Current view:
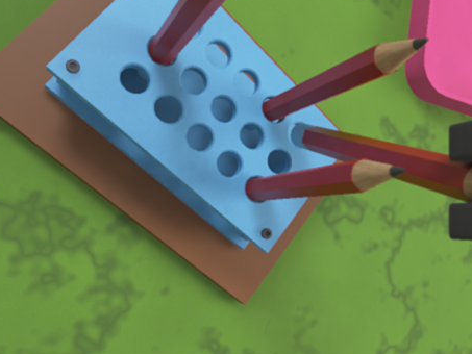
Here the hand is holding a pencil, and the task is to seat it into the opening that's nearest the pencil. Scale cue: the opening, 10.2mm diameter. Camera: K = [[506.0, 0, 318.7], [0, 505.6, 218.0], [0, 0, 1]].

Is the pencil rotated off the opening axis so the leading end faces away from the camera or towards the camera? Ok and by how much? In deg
8 deg away
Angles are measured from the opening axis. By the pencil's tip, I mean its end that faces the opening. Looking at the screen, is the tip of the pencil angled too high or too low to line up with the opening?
Too high
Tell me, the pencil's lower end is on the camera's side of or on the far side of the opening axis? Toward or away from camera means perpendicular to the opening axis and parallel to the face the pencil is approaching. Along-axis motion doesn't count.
camera's side
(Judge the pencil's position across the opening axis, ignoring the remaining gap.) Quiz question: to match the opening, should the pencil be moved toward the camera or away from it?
Away from it
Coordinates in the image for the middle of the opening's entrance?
[299, 134]
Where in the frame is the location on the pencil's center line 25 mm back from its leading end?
[328, 142]
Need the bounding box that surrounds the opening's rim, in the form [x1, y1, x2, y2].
[288, 122, 310, 147]
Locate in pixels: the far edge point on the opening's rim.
[310, 131]
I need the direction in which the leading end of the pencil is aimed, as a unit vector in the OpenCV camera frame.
[-0.42, -0.25, 0.87]
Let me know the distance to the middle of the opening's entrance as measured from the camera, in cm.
21.3 cm
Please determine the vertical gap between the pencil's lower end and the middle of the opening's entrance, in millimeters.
7.7
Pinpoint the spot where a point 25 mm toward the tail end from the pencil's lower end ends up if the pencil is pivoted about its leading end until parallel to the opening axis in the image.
[332, 124]
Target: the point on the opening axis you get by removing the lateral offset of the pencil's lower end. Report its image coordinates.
[308, 132]
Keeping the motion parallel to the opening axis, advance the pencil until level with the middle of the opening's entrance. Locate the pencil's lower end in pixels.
[292, 137]
